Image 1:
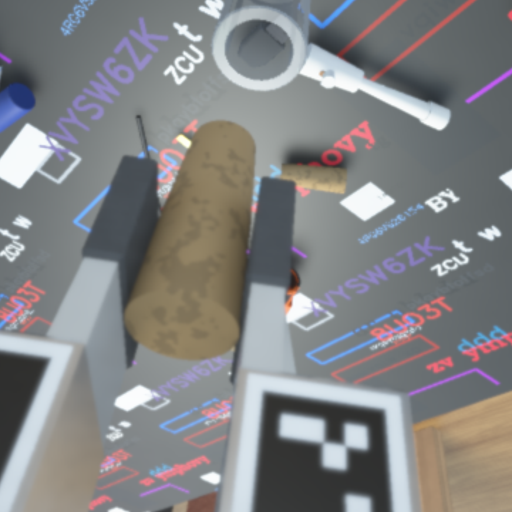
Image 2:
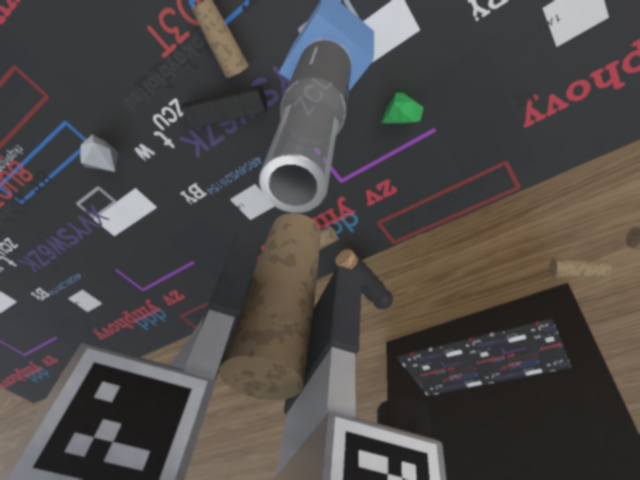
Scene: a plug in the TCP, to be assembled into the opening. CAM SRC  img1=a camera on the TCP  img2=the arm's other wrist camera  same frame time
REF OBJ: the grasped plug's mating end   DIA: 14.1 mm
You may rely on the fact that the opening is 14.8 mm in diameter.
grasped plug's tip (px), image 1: (223, 146)
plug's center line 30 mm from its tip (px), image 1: (193, 274)
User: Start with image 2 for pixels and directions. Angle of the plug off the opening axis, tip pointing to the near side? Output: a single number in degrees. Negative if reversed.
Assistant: +2.6
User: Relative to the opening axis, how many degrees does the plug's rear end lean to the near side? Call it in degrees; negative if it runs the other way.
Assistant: -2.6
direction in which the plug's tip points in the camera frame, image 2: [0.12, -0.68, 0.72]
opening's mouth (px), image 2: (292, 185)
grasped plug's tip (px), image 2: (296, 232)
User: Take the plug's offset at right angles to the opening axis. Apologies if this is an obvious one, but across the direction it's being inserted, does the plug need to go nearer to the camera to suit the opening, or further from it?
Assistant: further
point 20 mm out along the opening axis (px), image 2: (281, 228)
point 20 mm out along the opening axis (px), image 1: (248, 106)
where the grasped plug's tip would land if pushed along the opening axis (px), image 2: (309, 174)
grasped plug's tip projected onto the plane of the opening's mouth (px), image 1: (241, 71)
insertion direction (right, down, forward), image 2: [0.10, -0.65, 0.75]
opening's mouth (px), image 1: (258, 51)
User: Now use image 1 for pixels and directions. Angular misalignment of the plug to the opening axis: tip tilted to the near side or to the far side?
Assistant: far side
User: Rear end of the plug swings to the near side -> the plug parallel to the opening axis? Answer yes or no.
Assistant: no
